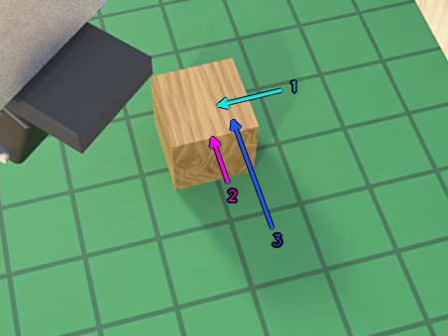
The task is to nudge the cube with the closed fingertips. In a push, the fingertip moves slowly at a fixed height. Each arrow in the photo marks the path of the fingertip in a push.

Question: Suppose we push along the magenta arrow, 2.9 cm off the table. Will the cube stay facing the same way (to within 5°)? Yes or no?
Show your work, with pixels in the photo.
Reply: The push goes from (227, 182) to (212, 138).
In the photo, it goes mostly up.
The center of mass is at (203, 125). Projected to the push's height, it's at (203, 111).
The push's line passes through the center of mass.
Pushing up, through the center of mass, slides it with almost no turn.
Answer: Yes
